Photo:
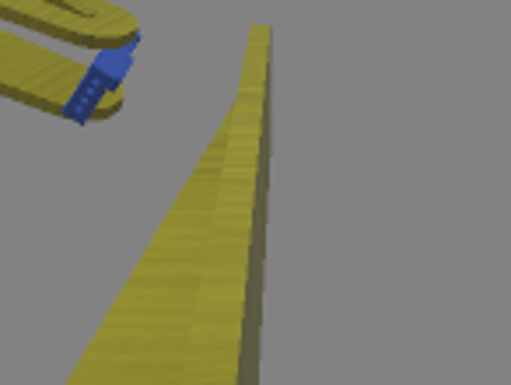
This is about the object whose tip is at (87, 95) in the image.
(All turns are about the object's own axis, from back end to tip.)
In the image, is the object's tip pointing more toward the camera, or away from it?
toward
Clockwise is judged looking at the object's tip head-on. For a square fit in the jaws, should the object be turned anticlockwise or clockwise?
anticlockwise
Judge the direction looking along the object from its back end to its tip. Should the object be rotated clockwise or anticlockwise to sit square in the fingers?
clockwise
